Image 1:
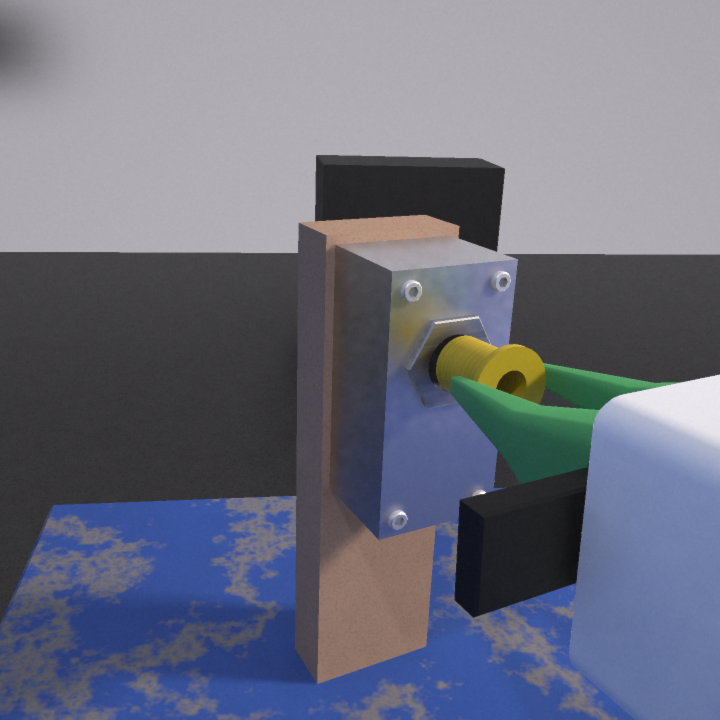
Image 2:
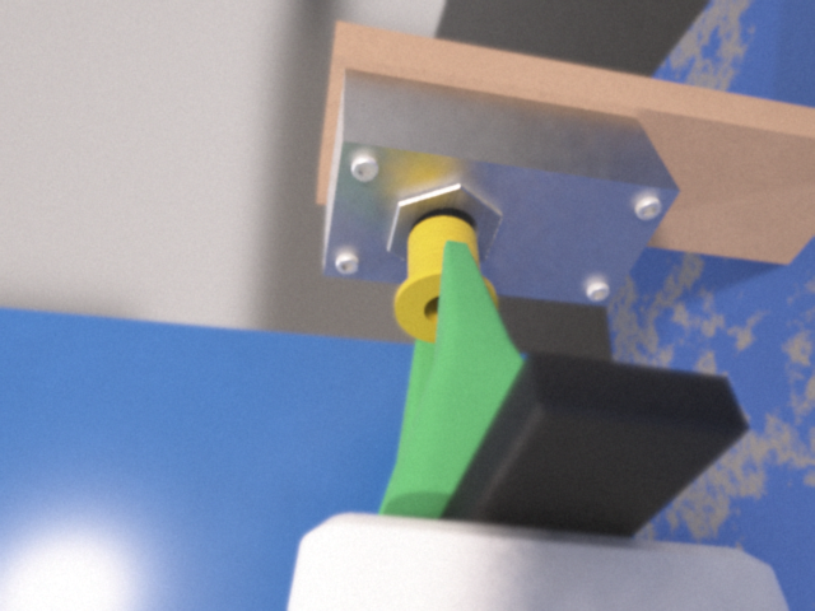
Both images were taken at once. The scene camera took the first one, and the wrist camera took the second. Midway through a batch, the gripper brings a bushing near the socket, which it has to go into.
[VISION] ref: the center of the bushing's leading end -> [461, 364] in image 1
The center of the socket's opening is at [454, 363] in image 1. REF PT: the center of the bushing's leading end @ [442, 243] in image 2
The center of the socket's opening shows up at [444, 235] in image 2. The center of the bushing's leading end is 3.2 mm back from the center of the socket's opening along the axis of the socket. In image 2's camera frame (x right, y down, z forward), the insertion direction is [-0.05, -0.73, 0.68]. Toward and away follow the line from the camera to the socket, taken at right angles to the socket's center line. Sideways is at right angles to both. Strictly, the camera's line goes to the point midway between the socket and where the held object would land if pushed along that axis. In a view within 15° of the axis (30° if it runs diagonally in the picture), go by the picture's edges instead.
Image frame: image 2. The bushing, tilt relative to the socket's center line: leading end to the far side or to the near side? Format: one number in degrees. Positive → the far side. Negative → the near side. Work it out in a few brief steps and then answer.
If it were straight, the bushing would be seen about 41° from end-on
It's seen about 40° from end-on
Its tail end leans 41 - 40 = 1° to the near side, so its leading end points to the far side
So: 1
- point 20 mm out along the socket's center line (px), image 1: [499, 389]
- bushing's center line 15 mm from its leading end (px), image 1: [495, 381]
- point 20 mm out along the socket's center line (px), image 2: [453, 296]
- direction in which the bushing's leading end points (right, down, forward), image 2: [0.00, -0.72, 0.69]
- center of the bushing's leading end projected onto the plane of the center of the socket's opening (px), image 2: [441, 234]
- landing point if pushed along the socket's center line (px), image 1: [454, 360]

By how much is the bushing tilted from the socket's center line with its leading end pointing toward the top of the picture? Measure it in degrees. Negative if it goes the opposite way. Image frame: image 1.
-3
